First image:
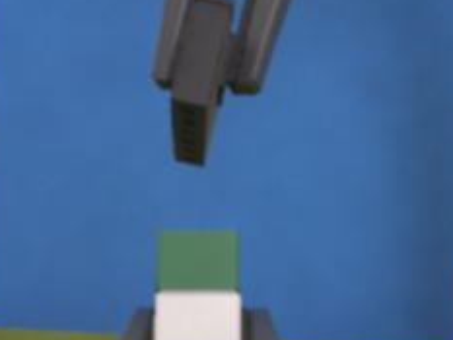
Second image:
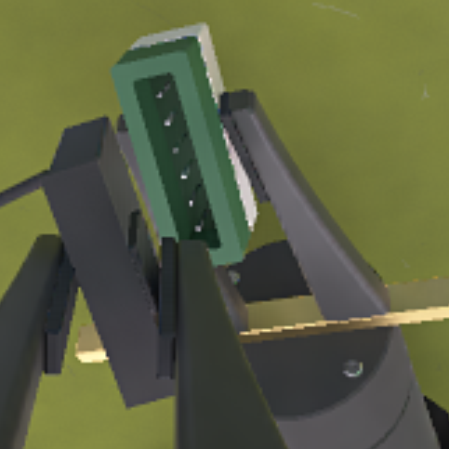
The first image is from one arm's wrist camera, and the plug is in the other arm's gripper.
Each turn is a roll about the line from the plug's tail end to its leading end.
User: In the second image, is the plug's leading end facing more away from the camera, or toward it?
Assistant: away
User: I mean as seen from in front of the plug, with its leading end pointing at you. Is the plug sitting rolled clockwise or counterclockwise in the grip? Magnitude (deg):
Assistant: clockwise, 20 degrees
